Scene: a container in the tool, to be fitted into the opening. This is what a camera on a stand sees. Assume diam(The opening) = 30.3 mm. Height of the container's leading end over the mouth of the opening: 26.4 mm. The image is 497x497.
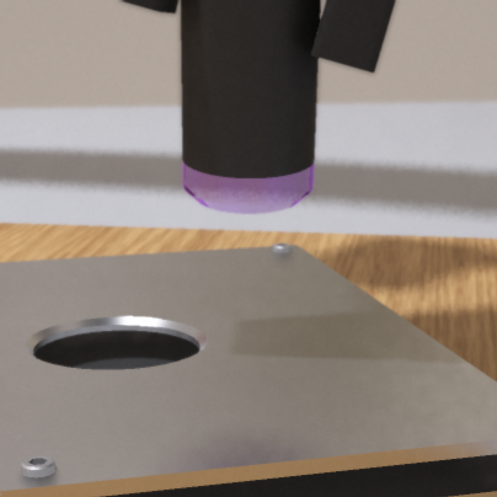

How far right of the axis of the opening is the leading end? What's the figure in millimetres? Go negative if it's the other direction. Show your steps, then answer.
Leading end at (247, 196), opening at (116, 341)
Gap along the axis ≈ 26.4 mm
Pushed straight in, it lands at (247, 343)
Its miss has a component of 130.6 px right
Scale that way ≈ 5.54 px/mm
Offset = 130.6 / 5.54 = 23.6 mm
Answer: 23.6
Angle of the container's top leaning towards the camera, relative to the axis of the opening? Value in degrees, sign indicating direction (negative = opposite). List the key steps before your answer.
If it were straight, the container would be seen about 80° from end-on
It's seen about 72° from end-on
Its top leans 80 - 72 = 8° towards the camera, so its leading end points away from the camera
Answer: 8
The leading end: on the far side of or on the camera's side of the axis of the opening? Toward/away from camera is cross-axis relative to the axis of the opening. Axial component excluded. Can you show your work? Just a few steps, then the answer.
Leading end at (247, 196), opening at (116, 341)
Gap along the axis ≈ 26.4 mm
Pushed straight in, it lands at (247, 343)
Its miss has a component of 3.8 px towards the camera
Scale that way ≈ 1.61 px/mm
Offset = 3.8 / 1.61 = 2.4 mm
Answer: camera's side
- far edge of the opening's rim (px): (120, 318)
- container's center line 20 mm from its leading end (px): (249, 78)
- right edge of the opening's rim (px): (200, 340)
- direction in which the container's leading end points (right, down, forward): [-0.01, 0.87, 0.50]
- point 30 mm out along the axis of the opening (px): (110, 174)
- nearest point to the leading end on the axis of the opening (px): (111, 195)
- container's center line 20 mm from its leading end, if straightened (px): (248, 75)
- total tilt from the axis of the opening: 8°
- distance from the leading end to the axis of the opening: 23.7 mm
